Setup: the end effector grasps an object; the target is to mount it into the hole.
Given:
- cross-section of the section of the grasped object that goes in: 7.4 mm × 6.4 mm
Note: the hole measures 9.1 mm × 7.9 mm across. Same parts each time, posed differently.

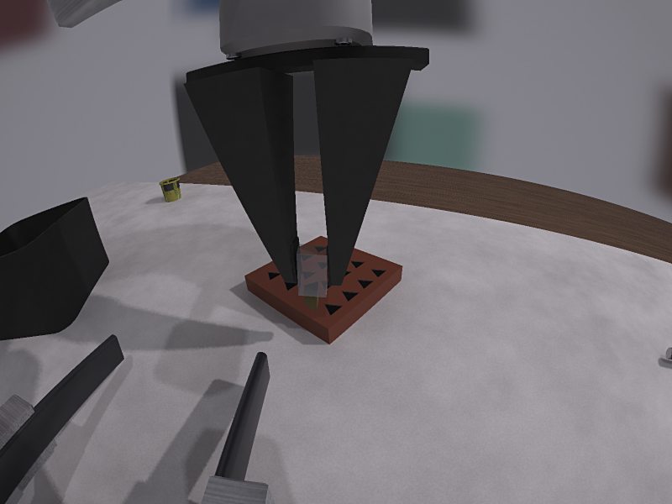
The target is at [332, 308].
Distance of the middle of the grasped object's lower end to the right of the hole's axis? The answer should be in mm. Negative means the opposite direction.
-10
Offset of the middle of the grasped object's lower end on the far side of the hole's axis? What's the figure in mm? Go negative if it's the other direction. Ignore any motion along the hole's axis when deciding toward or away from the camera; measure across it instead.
-9

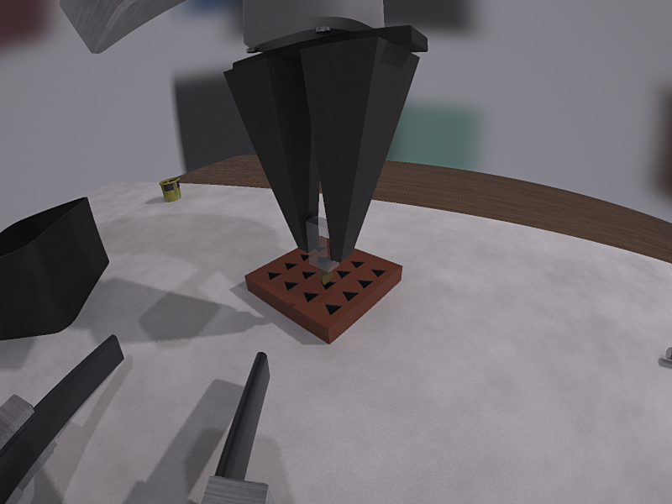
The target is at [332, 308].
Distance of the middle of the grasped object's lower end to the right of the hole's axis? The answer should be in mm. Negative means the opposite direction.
-3
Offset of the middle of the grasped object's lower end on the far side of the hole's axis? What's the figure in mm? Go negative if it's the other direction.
3

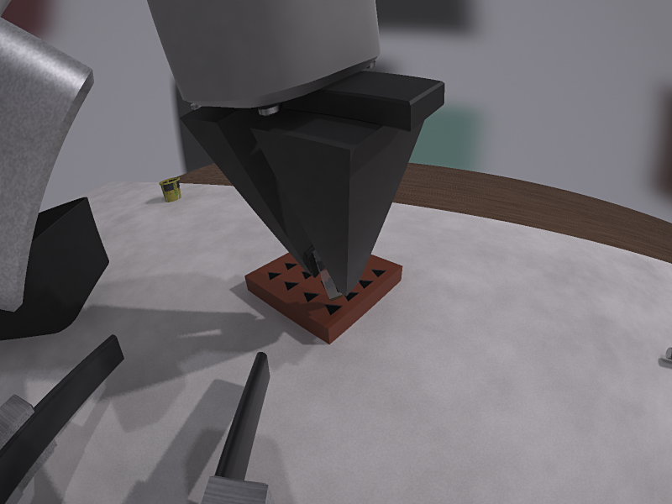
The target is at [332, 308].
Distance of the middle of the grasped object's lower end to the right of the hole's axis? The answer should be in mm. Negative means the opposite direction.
2
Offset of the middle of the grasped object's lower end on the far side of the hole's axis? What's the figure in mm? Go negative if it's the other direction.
2

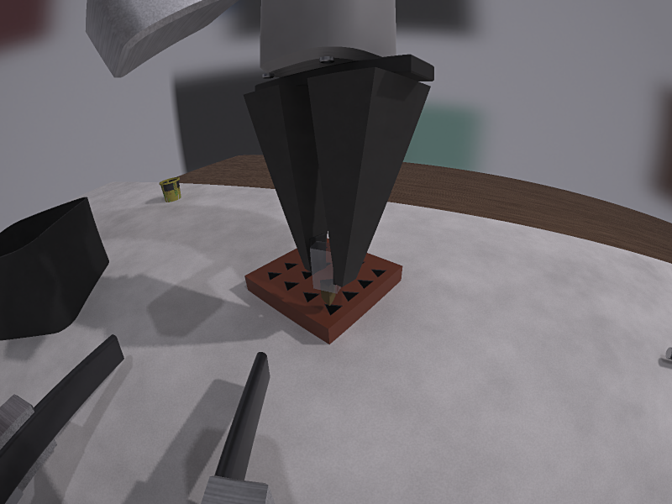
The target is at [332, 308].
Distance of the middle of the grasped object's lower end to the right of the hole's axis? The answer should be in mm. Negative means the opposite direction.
-2
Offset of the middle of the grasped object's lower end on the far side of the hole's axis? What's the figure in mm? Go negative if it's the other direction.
0

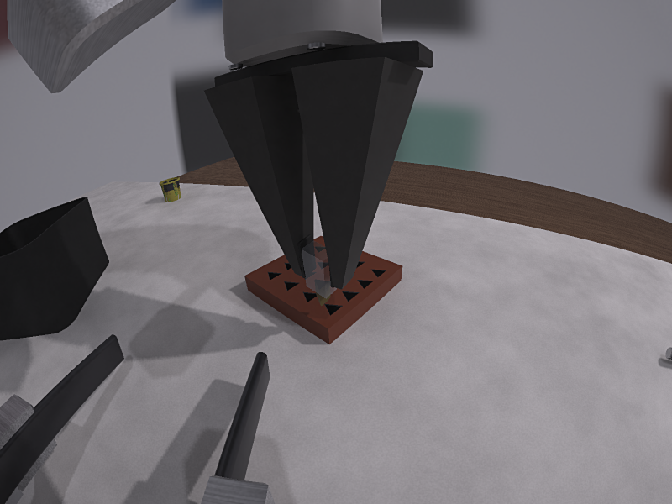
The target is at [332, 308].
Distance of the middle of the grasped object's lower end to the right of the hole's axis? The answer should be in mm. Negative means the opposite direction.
-5
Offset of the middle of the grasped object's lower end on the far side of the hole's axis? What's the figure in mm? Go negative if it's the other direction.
-4
